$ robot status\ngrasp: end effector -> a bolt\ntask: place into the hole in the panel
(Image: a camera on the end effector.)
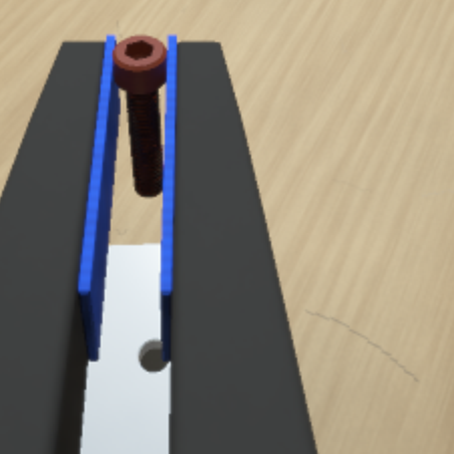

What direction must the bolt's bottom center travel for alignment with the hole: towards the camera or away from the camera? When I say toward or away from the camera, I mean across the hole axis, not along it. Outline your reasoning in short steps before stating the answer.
Bottom at [149, 186], hole at [154, 356]
Gap along the axis ≈ 43.6 mm
Pushed straight in, it lands at [173, 336]
Its miss has a component of 14.0 px away from the camera
Scale that way ≈ 6.22 px/mm
Offset = 14.0 / 6.22 = 2.3 mm
Answer: Towards

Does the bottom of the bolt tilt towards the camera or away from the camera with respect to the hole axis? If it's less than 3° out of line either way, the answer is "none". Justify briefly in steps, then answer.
If it were straight, the bolt would be seen about 33° from end-on
It's seen about 41° from end-on
Its tail end leans 41 - 33 = 8° away from the camera, so its bottom points towards the camera
Answer: Towards

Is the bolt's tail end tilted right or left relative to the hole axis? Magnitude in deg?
Right, 4°

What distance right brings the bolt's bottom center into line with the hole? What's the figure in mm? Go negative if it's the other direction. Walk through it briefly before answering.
Bottom at [149, 186], hole at [154, 356]
Gap along the axis ≈ 43.6 mm
Pushed straight in, it lands at [173, 336]
Its miss has a component of 23.0 px right
Scale that way ≈ 6.25 px/mm
Offset = 23.0 / 6.25 = 3.7 mm
Answer: -3.7
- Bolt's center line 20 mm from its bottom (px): [140, 67]
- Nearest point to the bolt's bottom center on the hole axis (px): [123, 208]
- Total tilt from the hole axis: 9°
